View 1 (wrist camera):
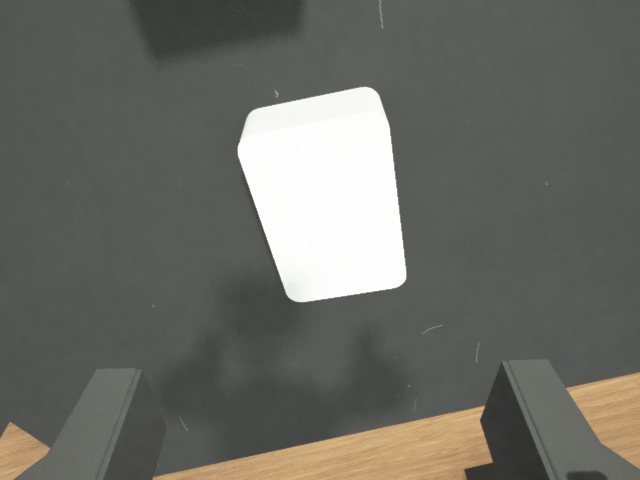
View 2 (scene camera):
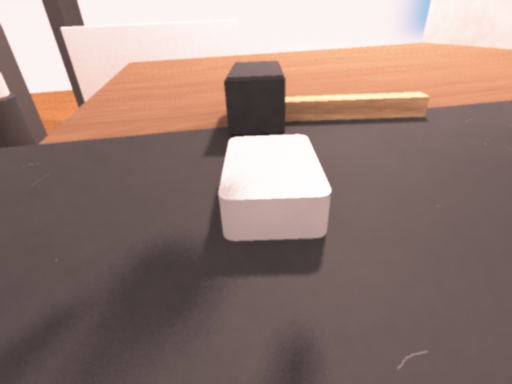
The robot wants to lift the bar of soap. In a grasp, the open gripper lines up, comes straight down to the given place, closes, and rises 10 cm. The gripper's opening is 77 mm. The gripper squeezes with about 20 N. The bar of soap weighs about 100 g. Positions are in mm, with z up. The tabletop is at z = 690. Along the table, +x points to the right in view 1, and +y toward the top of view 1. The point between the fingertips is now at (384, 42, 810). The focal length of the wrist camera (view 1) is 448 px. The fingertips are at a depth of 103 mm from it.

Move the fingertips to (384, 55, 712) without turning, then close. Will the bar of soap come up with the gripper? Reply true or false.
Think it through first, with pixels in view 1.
Open fingertips: (219, 153) and (418, 149)
Their height above the table: 22 mm
Way in: clear.
The fingers overlap it by 4 mm from their tips.
Width at the pads: 59 mm
Once gripped, the pads press on it about 5° from head-on.
Weight: about 100 g
Center of mass: (329, 204), 31 mm horizontally from the middle of where it's gripped
The pads can hold that.
Answer: true
